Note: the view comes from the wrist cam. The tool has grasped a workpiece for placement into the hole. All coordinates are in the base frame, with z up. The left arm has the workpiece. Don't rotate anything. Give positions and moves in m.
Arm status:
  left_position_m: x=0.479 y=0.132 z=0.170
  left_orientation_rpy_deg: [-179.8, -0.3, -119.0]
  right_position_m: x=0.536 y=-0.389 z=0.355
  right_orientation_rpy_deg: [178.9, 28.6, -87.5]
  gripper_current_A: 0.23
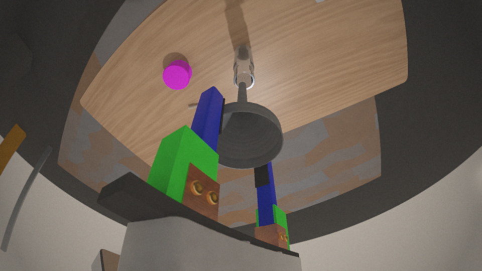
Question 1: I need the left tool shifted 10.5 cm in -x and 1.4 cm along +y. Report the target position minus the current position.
x=-0.105 y=0.014 z=0.000
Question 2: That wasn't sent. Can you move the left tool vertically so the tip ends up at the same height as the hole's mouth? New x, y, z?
x=0.479 y=0.132 z=0.168
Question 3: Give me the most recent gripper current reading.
0.23 A
